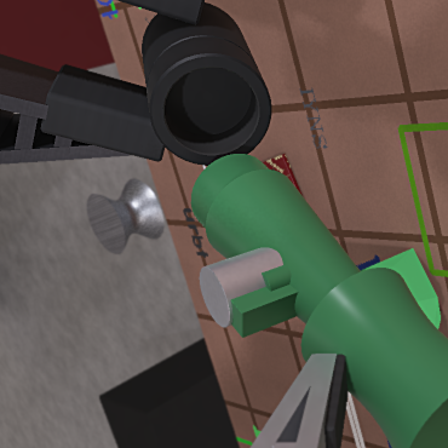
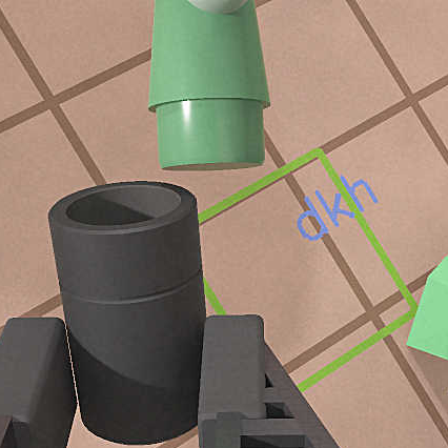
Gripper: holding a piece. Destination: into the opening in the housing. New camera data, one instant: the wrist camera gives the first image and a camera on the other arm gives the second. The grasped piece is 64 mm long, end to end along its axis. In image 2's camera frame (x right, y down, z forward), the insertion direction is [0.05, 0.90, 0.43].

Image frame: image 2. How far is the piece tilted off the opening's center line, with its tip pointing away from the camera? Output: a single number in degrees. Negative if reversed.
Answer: -22
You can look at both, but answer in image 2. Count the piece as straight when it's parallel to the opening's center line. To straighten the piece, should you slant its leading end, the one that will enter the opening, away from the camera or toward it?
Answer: away
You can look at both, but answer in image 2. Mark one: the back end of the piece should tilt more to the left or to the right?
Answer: left
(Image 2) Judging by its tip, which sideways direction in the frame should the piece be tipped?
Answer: Right
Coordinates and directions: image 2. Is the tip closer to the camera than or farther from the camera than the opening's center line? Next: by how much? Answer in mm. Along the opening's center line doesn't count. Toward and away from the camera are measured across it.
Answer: Farther, 4.4 mm
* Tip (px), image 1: (228,189)
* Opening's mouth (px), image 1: (212,112)
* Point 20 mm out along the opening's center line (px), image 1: (226,161)
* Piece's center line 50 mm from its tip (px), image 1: (397,363)
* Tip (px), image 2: (212,167)
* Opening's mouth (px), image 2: (122,204)
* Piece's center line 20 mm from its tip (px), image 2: (205,24)
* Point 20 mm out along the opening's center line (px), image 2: (104,56)
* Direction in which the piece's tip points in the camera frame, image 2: [0.04, 1.00, 0.06]
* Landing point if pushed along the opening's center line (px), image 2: (213,185)
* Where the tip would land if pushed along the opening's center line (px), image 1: (226,182)
